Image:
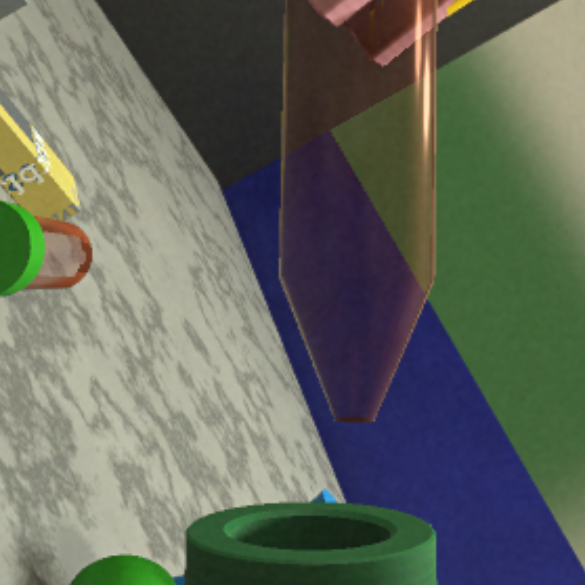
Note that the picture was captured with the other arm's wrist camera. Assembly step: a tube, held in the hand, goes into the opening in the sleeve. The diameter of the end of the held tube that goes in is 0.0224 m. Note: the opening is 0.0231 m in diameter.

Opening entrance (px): (310, 527)
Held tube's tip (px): (354, 420)
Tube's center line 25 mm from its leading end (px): (356, 244)
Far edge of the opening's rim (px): (311, 509)
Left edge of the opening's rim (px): (229, 527)
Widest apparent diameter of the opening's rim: 161 px
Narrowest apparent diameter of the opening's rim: 39 px
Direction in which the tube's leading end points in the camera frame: [-0.02, 1.00, -0.09]
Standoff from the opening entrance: 15.4 mm
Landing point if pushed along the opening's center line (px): (354, 530)
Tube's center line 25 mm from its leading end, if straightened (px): (353, 244)
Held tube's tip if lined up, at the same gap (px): (310, 418)
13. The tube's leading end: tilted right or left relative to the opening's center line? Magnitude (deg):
1.2 deg left
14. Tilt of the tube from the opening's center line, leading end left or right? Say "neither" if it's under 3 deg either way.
neither
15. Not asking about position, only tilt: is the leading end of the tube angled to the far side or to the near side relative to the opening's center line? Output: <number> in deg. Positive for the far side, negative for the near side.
0.4
